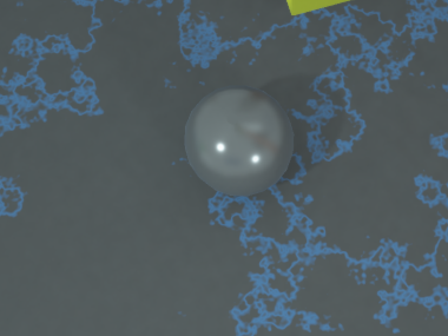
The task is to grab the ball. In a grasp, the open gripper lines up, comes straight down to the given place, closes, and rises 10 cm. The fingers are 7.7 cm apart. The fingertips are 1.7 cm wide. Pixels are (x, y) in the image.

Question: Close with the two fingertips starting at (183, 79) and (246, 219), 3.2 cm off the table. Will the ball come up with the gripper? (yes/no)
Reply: yes
